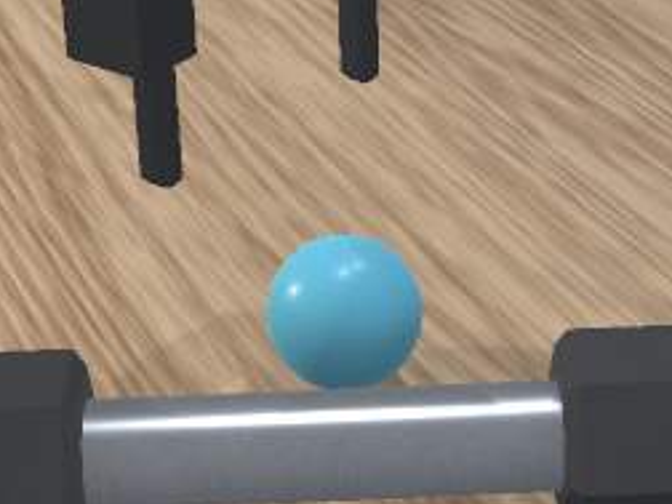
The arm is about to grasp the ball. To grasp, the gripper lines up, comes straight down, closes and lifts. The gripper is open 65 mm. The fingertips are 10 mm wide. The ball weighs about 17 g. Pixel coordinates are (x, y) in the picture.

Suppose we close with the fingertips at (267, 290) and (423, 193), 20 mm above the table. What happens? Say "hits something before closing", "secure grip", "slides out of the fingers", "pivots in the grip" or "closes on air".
hits something before closing
